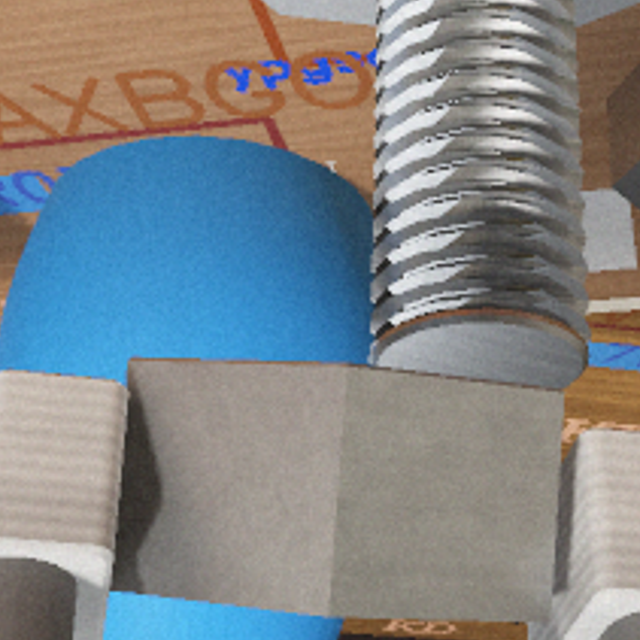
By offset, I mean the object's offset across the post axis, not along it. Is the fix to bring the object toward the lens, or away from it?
Away from the lens, 13 mm.

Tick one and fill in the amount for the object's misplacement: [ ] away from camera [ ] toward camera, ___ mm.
Toward camera, 13 mm

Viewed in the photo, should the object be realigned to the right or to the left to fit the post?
Right

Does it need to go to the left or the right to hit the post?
right

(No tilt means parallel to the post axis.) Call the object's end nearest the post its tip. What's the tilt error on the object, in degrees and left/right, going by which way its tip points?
4° right

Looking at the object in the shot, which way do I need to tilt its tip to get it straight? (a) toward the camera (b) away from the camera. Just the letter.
b
